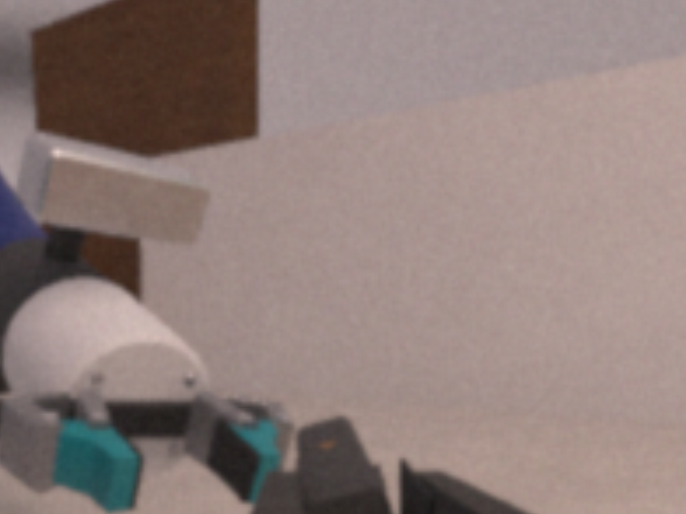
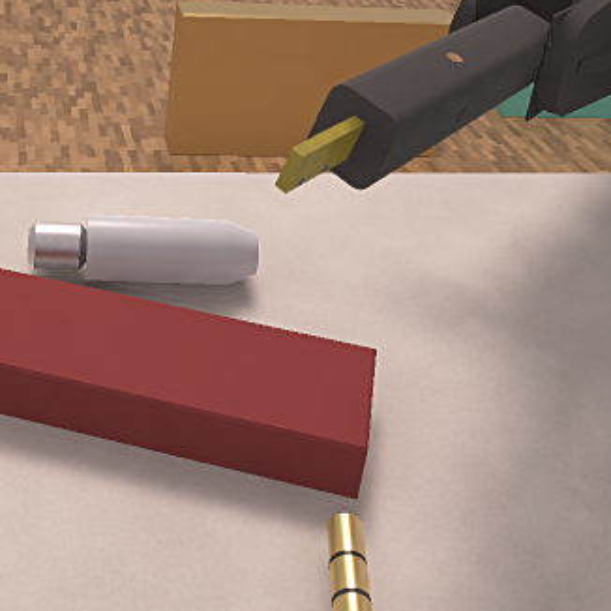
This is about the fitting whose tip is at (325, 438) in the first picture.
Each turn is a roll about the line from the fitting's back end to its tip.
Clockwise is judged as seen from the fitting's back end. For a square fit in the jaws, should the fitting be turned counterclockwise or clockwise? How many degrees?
15.4° clockwise
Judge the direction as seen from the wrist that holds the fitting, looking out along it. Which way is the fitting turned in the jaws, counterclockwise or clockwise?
Counterclockwise
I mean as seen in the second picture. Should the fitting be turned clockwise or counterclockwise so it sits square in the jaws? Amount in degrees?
15.4° counterclockwise
